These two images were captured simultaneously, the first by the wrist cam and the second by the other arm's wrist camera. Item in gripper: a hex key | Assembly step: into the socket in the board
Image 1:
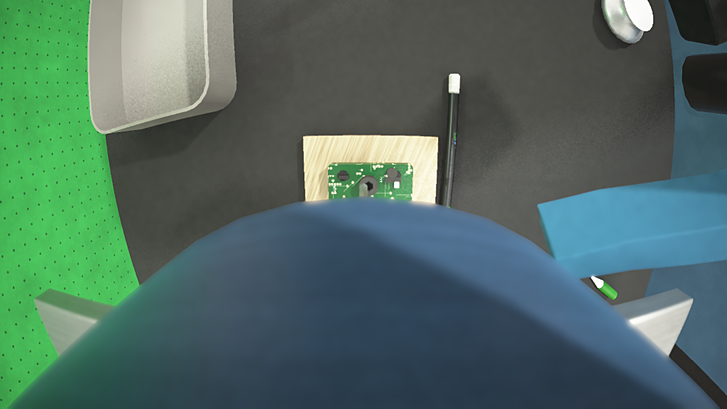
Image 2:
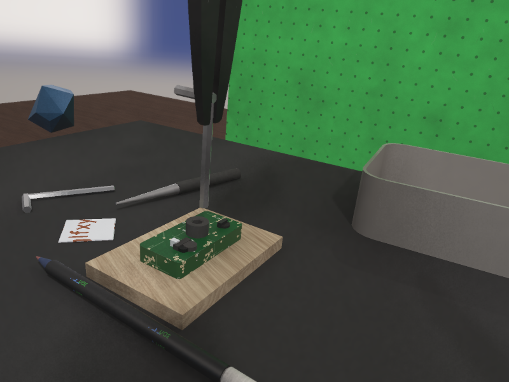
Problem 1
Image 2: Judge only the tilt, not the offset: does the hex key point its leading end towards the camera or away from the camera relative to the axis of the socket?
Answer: Away
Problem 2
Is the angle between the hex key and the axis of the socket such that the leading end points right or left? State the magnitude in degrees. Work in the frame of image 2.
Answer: 0 degrees
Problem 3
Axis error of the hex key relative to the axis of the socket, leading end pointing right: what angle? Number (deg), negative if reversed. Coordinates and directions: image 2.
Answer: 0
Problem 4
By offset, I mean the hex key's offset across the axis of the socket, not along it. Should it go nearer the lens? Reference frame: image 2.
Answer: Yes
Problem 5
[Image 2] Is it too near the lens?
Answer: No
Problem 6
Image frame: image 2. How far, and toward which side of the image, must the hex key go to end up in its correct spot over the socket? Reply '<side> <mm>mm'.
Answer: left 3.2mm
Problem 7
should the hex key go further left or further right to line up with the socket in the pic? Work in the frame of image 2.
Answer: further left
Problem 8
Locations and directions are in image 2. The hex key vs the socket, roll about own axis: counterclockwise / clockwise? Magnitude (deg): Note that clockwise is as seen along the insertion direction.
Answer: Hard to tell from this view: probably between 26 degrees clockwise and 4 degrees counterclockwise. A closer look or another angle would help.
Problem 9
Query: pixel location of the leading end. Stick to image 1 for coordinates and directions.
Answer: [363, 187]
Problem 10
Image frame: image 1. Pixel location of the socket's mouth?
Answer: [368, 186]
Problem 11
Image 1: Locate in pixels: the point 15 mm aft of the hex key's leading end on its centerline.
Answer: [363, 192]
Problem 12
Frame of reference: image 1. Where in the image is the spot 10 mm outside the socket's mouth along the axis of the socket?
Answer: [368, 190]
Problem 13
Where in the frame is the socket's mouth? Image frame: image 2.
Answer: [197, 221]
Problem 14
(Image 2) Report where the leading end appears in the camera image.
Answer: [203, 206]
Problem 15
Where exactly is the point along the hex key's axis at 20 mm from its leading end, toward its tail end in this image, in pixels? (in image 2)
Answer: [205, 174]
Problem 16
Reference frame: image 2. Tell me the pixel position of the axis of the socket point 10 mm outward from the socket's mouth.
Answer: [198, 205]
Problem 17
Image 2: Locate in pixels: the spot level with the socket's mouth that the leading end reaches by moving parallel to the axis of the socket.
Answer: [203, 220]
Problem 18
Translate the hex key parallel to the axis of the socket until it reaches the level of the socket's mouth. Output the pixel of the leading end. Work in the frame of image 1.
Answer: [363, 184]
